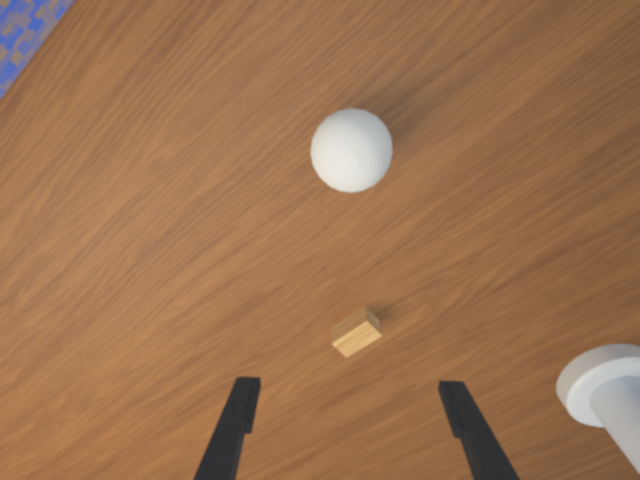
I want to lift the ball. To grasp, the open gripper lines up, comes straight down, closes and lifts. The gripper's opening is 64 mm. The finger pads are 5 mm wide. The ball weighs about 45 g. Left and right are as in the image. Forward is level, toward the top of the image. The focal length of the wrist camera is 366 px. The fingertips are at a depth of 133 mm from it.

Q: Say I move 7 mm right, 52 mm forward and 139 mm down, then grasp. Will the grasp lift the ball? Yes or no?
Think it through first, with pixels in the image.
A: Open fingertips: [301, 151] and [401, 153]
Their height above the table: 29 mm
Way in: clear.
The fingers overlap it by 23 mm from their tips.
Width at the pads: 51 mm
Once gripped, the pads press on it about 10° from head-on.
Weight: about 45 g
Center of mass: [351, 151], 0 mm horizontally from the middle of where it's gripped
The pads can hold that.
Answer: Yes
